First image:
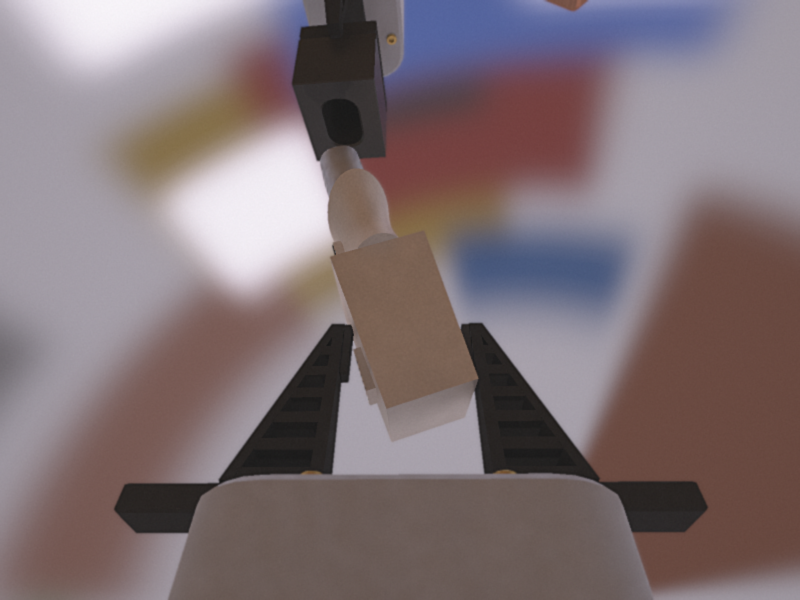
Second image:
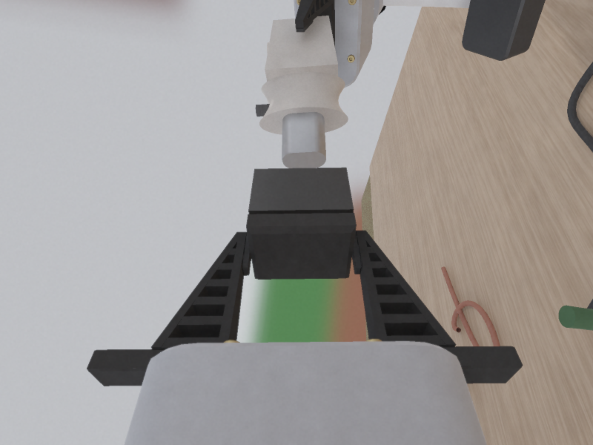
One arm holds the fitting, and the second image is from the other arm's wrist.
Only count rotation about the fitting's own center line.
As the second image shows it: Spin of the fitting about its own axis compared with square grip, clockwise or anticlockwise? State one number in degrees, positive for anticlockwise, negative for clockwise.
0
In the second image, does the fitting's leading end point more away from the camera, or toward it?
toward
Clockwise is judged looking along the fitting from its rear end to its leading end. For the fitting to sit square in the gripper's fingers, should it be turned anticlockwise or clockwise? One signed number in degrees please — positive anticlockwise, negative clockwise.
0
